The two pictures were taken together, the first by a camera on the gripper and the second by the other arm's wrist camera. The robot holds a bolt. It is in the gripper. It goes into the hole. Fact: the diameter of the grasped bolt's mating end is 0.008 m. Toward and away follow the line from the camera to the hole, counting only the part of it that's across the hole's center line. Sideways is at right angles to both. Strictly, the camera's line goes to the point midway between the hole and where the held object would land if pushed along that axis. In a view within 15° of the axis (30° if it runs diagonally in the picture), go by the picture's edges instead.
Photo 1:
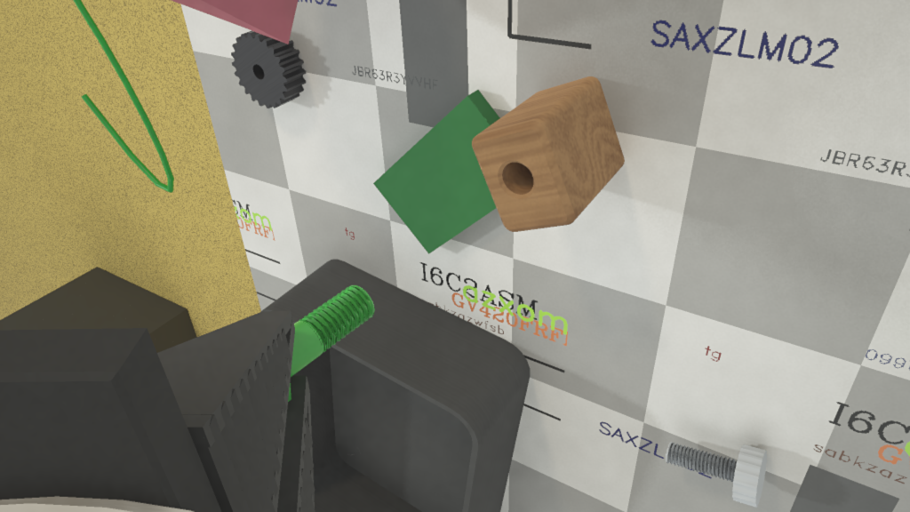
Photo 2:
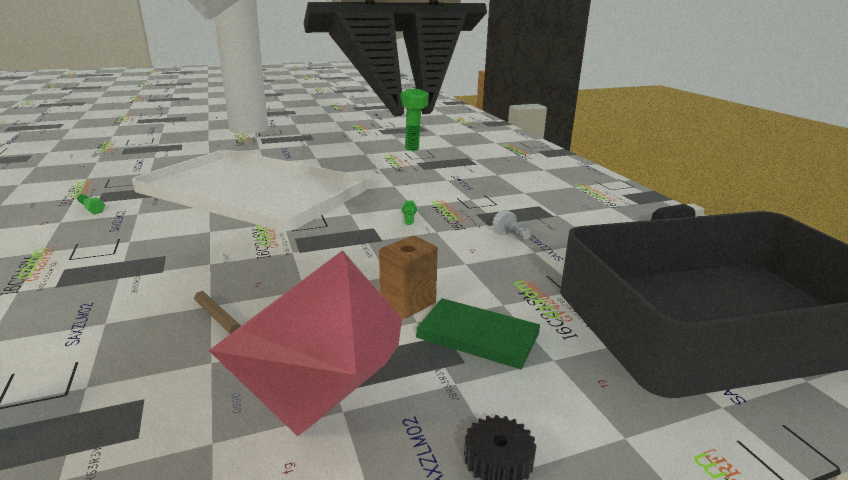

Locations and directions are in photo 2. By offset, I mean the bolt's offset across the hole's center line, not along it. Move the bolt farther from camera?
Yes
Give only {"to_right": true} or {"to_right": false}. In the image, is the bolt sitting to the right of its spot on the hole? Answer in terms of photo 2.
{"to_right": true}
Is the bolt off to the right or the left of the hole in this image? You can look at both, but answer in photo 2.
The right
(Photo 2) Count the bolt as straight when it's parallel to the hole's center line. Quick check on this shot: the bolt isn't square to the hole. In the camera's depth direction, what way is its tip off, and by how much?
Away from the camera, 6°
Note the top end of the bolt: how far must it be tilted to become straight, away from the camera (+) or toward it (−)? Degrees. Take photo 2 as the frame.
6°
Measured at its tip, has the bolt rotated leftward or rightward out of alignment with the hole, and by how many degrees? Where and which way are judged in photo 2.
Leftward, 2°
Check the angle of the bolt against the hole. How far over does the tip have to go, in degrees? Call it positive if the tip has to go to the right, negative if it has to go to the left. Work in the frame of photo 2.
+2°
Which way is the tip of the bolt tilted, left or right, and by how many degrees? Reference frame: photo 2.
Left, 2 degrees
